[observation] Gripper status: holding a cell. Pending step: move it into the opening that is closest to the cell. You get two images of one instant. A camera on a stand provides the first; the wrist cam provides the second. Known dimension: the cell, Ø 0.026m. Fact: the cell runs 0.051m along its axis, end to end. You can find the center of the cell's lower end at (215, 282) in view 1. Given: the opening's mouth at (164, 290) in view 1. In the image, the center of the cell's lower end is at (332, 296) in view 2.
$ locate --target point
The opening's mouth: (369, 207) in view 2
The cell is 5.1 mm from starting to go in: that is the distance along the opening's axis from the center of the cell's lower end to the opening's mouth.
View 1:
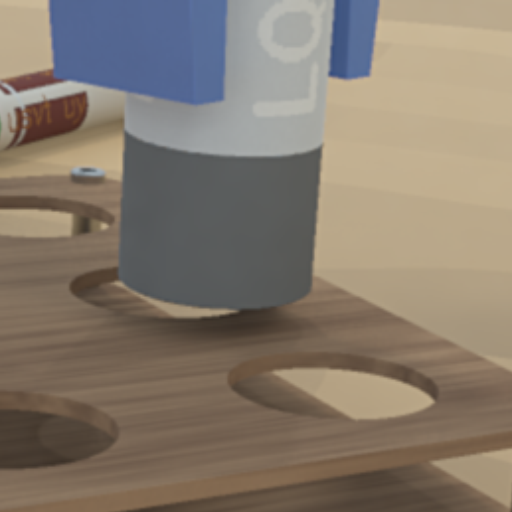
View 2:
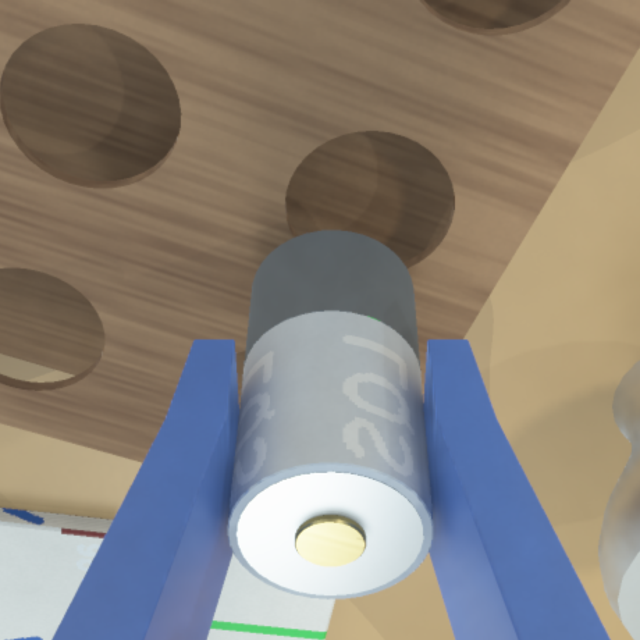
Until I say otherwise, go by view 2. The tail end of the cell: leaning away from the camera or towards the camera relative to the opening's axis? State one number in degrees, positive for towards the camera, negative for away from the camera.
-1.0
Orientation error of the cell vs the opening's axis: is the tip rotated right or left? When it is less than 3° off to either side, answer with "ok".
ok
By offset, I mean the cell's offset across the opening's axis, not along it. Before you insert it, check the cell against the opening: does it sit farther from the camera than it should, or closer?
Farther
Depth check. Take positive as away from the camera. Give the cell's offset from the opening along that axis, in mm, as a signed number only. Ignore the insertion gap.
+13.3
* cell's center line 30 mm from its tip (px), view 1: (228, 59)
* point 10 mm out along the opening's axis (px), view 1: (166, 220)
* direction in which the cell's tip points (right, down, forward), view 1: [-0.09, 0.92, 0.37]
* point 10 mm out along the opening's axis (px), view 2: (371, 242)
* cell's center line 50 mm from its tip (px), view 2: (330, 537)
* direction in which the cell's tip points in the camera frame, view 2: [0.01, -0.64, 0.77]
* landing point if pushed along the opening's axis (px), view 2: (332, 278)
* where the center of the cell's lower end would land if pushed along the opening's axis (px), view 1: (213, 319)
